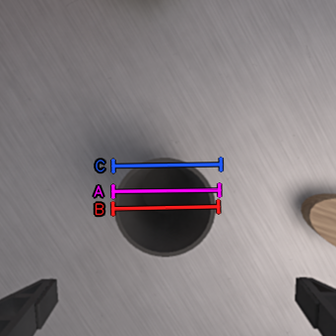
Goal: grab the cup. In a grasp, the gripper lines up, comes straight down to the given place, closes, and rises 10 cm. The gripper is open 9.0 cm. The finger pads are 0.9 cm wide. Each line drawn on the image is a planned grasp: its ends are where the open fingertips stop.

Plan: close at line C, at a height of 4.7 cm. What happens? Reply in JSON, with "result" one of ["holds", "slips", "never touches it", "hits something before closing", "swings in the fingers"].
{"result": "slips"}
